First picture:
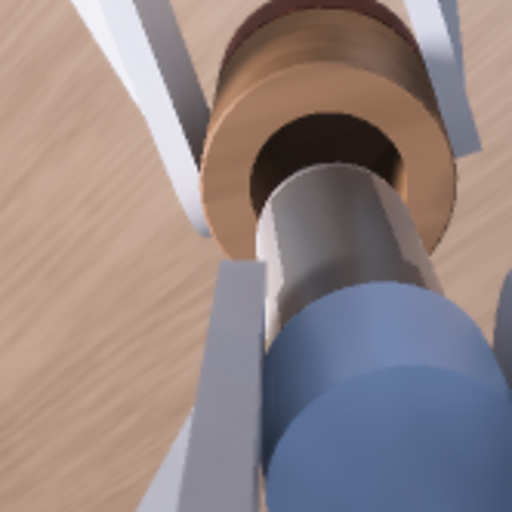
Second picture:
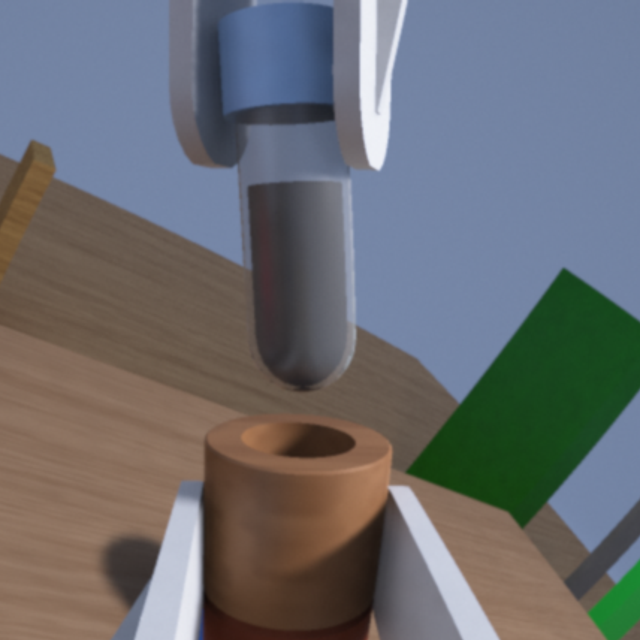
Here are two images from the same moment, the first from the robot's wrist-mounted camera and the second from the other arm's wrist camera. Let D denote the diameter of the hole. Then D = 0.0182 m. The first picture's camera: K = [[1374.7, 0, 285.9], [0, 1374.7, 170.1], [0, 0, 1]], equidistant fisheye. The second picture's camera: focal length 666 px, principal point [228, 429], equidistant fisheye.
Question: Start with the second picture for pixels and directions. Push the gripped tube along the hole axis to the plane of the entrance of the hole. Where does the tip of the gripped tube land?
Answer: [300, 438]
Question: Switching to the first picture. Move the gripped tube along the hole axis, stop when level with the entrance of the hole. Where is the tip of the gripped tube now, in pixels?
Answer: [326, 189]
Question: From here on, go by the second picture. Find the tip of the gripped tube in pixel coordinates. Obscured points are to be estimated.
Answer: [303, 389]
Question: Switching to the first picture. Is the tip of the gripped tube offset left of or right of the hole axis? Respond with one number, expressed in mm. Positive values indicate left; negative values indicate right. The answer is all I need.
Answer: 0.3
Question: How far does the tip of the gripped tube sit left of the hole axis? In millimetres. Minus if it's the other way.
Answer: 0.3
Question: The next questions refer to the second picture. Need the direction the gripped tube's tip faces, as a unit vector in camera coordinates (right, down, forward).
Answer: [0.06, 0.95, 0.29]
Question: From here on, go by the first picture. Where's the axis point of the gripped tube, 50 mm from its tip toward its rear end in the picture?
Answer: [390, 443]
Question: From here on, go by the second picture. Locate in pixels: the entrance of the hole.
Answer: [298, 438]
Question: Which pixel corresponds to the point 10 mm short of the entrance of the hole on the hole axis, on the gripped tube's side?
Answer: [302, 376]
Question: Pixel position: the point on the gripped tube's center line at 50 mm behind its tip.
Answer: [287, 63]
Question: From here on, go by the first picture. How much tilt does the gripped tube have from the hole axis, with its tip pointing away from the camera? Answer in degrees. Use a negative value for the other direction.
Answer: 1
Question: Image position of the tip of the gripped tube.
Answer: [327, 214]
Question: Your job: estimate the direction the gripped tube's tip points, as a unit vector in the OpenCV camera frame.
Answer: [-0.07, -0.32, 0.95]
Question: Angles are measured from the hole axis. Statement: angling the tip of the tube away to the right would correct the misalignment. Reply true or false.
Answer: true
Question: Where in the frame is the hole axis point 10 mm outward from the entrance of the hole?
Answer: [330, 220]
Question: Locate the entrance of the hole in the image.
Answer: [328, 187]
